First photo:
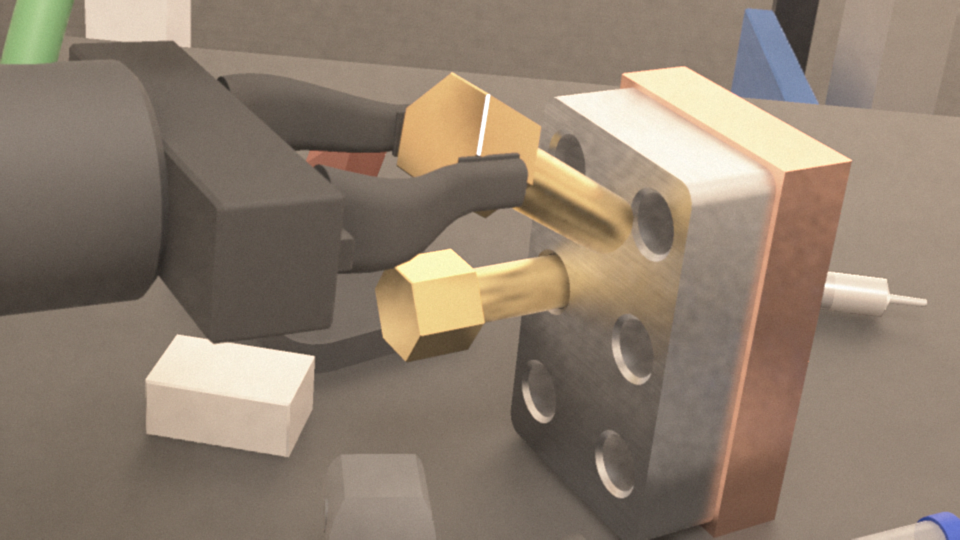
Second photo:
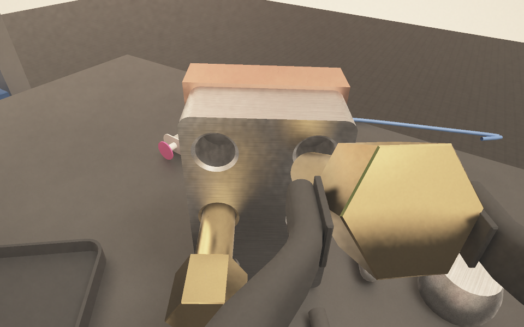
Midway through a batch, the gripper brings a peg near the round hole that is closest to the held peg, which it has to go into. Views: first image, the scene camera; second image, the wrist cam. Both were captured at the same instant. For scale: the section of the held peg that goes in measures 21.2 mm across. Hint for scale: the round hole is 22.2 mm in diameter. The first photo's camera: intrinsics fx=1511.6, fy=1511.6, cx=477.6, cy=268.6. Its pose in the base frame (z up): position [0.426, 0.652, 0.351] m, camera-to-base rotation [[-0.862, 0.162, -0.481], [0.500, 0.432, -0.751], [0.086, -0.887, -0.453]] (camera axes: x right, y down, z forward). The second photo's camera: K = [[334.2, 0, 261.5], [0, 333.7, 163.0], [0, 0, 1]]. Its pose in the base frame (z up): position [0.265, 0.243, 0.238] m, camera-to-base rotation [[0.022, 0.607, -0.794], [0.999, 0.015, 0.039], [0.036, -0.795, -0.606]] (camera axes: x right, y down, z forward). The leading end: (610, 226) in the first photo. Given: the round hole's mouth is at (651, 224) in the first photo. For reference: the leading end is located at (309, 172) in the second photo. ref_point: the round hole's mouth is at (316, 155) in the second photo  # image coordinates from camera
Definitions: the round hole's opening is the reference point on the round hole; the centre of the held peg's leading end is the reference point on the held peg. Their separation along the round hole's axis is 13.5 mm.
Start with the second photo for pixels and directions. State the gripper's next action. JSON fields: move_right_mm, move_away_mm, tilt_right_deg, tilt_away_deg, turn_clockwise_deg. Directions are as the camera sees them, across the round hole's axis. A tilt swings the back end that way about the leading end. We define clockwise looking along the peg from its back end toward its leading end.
{"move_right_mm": 5.3, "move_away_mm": 0.4, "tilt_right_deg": -15, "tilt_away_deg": 30, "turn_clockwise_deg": 0}
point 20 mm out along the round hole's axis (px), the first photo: (603, 232)
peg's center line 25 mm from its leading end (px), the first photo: (569, 203)
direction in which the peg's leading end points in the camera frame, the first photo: [0.62, 0.30, 0.72]
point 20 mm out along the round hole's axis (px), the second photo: (321, 178)
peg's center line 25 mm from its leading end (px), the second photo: (325, 178)
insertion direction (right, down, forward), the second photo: [-0.01, -0.61, 0.79]
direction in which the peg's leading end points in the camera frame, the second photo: [-0.14, -0.08, 0.99]
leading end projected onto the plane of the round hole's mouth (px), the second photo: (306, 156)
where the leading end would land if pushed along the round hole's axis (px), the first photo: (642, 221)
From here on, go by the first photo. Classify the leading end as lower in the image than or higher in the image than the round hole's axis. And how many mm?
2 mm higher
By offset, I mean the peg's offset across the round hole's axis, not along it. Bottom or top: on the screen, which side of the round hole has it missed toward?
top
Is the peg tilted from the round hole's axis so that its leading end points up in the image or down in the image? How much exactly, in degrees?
24° down
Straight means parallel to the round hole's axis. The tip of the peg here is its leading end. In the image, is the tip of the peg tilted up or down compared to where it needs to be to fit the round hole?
down
